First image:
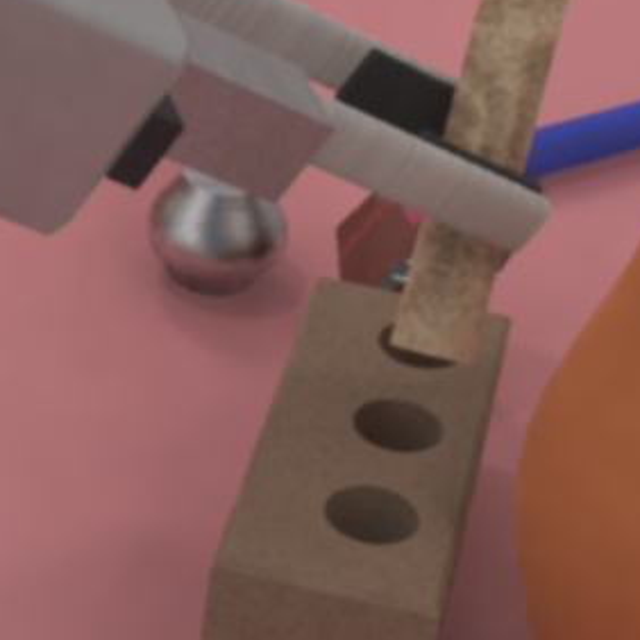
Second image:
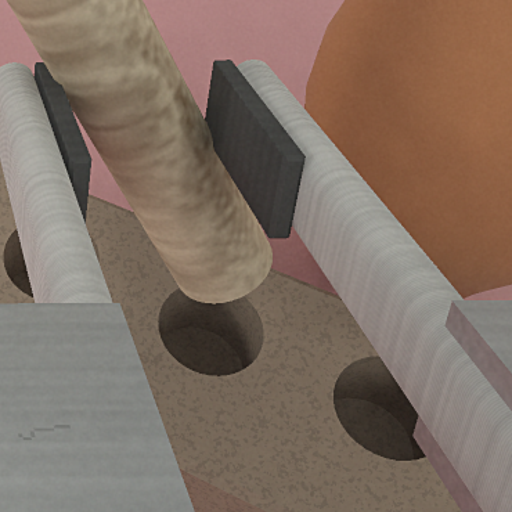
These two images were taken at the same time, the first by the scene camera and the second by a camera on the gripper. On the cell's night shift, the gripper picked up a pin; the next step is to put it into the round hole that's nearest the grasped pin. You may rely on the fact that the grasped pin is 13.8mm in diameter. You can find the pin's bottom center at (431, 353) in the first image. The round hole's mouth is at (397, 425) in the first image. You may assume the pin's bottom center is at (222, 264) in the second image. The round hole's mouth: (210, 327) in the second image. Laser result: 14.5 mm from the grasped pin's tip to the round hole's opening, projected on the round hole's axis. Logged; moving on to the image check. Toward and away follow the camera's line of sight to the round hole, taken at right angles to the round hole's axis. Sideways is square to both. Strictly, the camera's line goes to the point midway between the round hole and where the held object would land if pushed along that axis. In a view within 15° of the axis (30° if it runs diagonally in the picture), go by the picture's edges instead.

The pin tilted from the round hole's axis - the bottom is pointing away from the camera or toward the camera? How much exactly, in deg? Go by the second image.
toward, 5 deg

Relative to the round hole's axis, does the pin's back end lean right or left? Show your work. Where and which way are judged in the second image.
Bottom at (222, 264)
30 mm back along its center line: (140, 117)
If it were straight, that would be at (261, 149)
The difference has a component of 127.1 px left
At about 8.45 px/mm, that's 127.1 / 8.45 = 15.0 mm
Its back end leans asin(15.0 / 30) = 30° that way, so its bottom points right
Answer: left

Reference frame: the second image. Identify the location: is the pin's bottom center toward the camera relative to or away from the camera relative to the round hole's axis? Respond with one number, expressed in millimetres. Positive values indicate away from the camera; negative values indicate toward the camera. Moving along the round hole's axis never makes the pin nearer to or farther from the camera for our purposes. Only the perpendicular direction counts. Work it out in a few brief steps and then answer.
The second image: bottom at (222, 264), round hole at (210, 327)
The first image: bottom at (431, 353), round hole at (397, 425)
Let g be the gap along the axis, d the offset away from the second image's camera, and s the offset to the right in the second image
s ≈ -1.2 mm
In the second image it looks 9.1 mm out along the axis: 0.43 g + 0.9 d + 0.01 s = 9.1
In the first image it looks 12.6 mm out along the axis: 0.82 g + 0.01 d - 0.57 s = 12.6
Solving: g = 14.5 mm, d = 3.2 mm
Answer: 3.2
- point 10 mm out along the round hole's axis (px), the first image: (407, 376)
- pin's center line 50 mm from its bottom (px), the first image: (509, 53)
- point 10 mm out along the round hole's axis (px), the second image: (220, 299)
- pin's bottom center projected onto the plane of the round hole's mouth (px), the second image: (208, 307)
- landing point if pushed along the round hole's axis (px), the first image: (417, 424)

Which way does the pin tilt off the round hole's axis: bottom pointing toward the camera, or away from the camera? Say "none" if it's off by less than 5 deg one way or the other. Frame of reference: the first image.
toward

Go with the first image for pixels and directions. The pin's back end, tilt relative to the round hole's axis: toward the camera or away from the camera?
away
